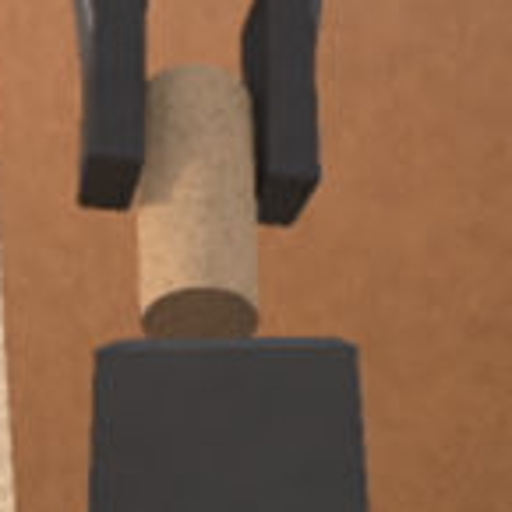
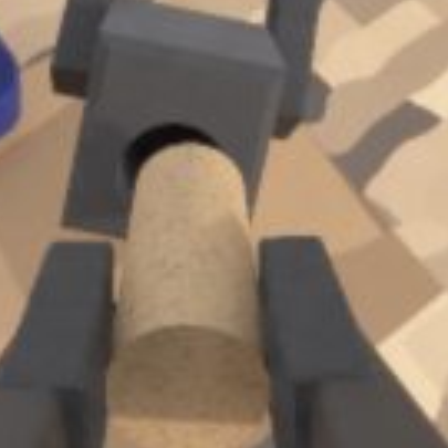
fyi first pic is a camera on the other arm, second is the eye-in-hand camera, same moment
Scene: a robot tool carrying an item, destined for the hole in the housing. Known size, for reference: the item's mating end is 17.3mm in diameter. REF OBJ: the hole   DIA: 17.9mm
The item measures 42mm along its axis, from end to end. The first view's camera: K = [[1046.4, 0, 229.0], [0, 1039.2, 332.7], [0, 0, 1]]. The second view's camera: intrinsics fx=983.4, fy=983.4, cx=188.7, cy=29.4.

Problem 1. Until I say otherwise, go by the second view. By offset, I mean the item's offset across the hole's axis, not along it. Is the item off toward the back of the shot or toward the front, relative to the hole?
Toward the front

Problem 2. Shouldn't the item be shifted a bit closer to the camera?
No

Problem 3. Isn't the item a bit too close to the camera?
Yes

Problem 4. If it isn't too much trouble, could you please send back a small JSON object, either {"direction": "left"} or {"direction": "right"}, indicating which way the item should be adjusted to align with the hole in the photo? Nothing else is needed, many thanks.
{"direction": "left"}

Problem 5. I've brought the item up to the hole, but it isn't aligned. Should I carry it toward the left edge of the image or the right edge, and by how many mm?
The left edge, 2.5 mm

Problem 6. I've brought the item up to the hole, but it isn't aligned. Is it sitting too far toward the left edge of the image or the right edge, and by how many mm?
The right edge, 2.5 mm

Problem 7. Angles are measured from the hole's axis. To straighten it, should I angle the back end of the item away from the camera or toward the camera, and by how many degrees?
Toward the camera, 11 degrees
